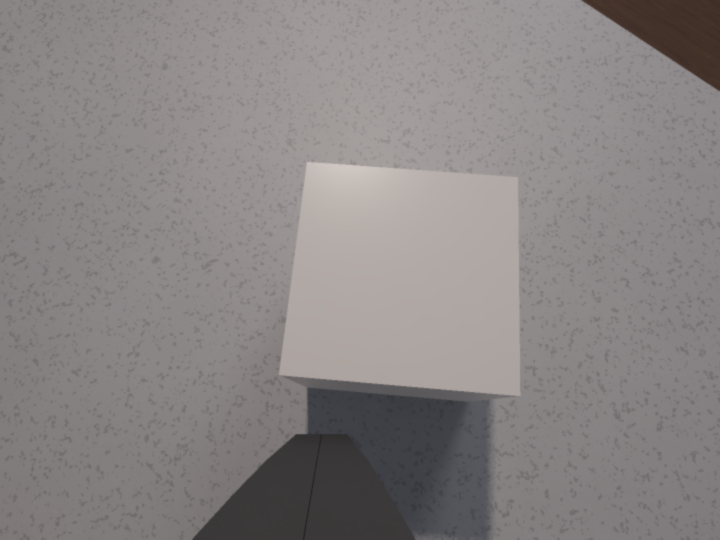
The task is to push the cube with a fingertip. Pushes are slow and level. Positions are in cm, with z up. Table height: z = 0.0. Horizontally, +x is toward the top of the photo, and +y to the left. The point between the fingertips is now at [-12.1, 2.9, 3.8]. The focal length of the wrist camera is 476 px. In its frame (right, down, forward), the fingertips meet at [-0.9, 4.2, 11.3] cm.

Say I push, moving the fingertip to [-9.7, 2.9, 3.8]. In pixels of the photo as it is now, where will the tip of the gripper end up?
[324, 343]

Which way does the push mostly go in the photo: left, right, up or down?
up

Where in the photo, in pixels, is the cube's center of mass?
[398, 296]

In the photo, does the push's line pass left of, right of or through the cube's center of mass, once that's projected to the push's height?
Left of it

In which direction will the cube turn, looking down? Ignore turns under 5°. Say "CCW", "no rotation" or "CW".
CW

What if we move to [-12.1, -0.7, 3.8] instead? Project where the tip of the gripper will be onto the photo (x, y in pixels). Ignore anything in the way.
[472, 445]

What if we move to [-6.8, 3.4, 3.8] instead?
[306, 235]

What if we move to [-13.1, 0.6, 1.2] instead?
[408, 474]

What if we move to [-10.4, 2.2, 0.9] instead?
[354, 379]
